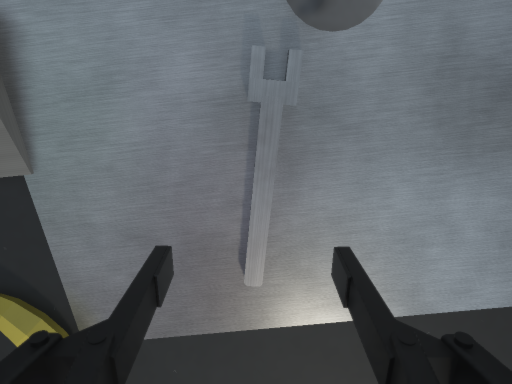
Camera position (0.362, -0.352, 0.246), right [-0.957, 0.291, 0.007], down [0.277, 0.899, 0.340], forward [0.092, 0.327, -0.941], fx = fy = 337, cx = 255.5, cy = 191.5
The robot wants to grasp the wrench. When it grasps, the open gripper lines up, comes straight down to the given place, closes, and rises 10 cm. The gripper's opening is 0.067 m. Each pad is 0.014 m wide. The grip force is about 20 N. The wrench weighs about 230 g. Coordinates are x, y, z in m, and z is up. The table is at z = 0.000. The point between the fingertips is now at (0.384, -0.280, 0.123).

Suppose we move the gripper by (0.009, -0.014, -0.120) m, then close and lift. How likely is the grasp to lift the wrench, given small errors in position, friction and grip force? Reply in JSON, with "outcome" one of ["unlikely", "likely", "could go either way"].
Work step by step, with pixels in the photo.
Open fingertips: (191, 161) and (281, 162)
Their height above the table: 0.003 m
Way in: clear.
The fingers overlap it by 0.006 m from their tips.
Width at the pads: 0.016 m
Once gripped, the pads press on it head-on.
Weight: about 230 g
Center of mass: (264, 169), 0.005 m horizontally from the middle of where it's gripped
The pads can hold that.
Answer: {"outcome": "likely"}

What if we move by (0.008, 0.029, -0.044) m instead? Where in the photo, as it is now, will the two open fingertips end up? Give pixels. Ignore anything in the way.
(195, 265) and (312, 266)

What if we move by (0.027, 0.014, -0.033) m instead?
(149, 263) and (275, 263)

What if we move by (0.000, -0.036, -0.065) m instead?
(174, 145) and (293, 146)

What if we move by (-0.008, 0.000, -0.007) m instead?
(194, 246) and (346, 247)
